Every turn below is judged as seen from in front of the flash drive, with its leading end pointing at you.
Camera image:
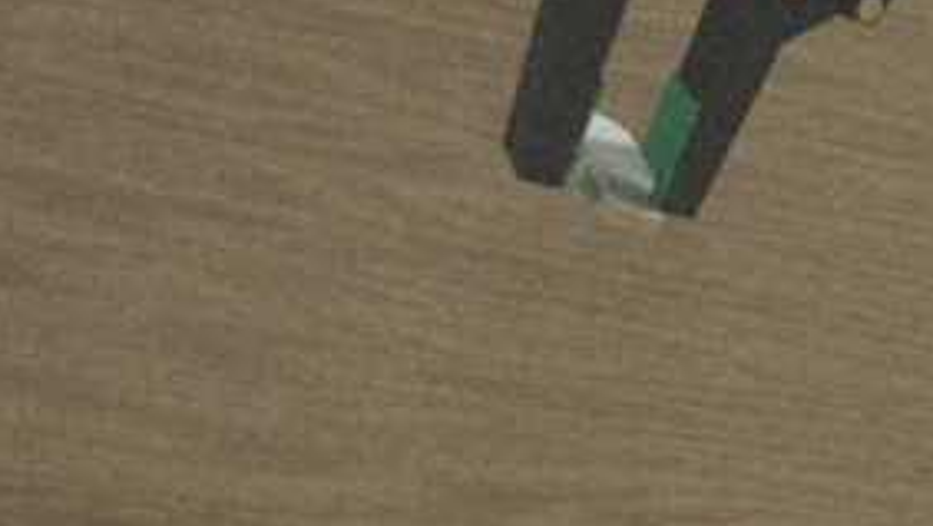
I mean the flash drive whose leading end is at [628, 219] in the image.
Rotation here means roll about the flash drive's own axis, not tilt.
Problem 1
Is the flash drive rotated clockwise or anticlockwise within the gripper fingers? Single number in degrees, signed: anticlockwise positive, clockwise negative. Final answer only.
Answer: -10
